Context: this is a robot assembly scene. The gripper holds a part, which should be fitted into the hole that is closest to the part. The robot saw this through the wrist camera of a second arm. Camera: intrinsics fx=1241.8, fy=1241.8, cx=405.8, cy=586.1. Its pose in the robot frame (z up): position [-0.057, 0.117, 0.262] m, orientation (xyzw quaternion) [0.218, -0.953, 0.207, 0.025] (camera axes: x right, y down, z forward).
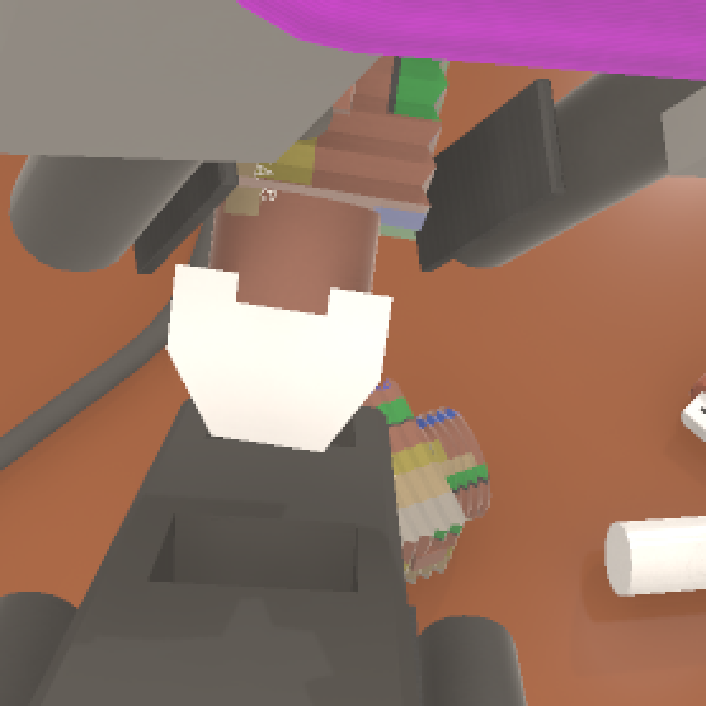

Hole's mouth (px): (260, 549)
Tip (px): (271, 439)
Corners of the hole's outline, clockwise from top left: (174, 512), (356, 523), (357, 592), (147, 580)
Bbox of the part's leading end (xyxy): [211, 428, 326, 452]
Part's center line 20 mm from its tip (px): (293, 267)
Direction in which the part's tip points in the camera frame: [-0.15, 0.97, 0.18]
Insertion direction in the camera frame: [-0.08, 0.92, 0.38]
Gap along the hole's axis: 13.1 mm
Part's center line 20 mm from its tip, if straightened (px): (278, 267)
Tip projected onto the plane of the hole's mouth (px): (267, 543)
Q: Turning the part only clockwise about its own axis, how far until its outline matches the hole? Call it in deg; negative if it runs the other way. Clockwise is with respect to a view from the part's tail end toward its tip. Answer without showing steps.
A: -2.1
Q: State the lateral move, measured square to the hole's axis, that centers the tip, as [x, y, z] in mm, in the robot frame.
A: [0.2, 1.8, 1.6]
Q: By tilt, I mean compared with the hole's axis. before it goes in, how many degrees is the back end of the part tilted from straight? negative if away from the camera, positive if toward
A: -10.8°
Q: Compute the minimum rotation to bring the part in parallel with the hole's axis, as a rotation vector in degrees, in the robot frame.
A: [-11, -1, 4]
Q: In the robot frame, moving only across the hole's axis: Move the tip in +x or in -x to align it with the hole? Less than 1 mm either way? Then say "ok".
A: ok
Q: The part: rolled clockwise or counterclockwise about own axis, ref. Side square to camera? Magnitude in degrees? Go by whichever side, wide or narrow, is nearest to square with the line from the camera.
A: 3.9 degrees clockwise
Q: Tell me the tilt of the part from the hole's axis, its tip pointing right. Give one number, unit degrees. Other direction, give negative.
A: -5.2
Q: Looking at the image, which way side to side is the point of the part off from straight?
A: Left
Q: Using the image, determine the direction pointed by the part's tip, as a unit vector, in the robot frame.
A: [-0.27, 0.78, -0.56]
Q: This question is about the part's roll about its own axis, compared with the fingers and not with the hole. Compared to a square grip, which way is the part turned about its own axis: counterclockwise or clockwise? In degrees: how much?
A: 26.7 degrees clockwise
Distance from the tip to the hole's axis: 2.4 mm
